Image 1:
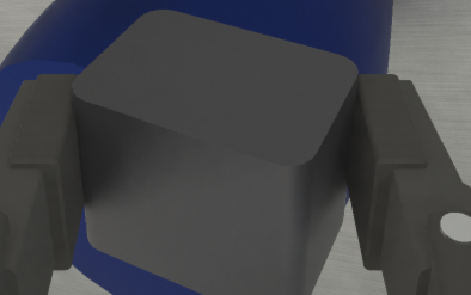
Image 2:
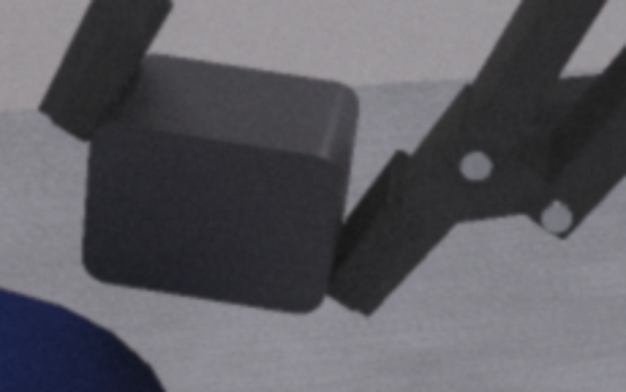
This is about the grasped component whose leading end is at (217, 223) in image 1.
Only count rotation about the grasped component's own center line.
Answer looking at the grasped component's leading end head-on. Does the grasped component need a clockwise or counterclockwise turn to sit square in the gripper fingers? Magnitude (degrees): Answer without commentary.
Clockwise, 25.9°

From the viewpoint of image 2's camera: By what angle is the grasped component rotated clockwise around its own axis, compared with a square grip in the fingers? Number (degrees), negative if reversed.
-25.9

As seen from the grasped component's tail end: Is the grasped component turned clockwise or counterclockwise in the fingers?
Clockwise

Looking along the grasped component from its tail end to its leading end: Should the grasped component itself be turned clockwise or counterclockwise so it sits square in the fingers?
Counterclockwise
